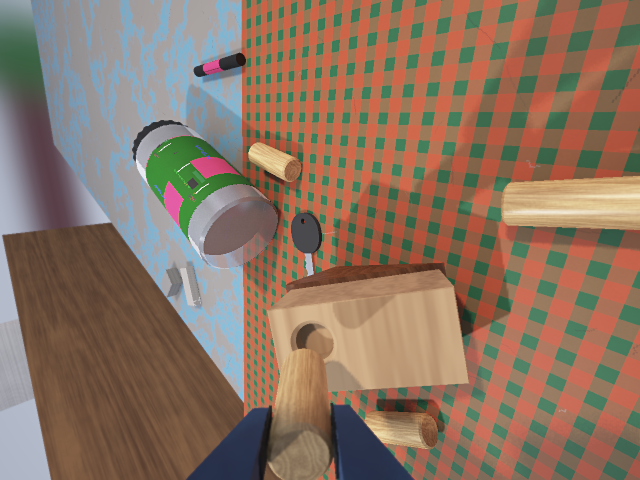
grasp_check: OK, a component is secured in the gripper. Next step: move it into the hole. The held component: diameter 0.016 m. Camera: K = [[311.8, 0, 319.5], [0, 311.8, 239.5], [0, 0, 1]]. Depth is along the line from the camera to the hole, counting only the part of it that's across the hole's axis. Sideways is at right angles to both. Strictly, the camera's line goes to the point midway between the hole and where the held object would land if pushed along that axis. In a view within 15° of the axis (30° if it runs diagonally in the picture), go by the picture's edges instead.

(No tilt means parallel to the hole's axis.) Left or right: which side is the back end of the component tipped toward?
Right
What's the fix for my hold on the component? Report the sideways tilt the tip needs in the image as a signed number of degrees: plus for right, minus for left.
13°
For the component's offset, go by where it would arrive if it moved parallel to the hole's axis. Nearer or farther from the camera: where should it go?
nearer
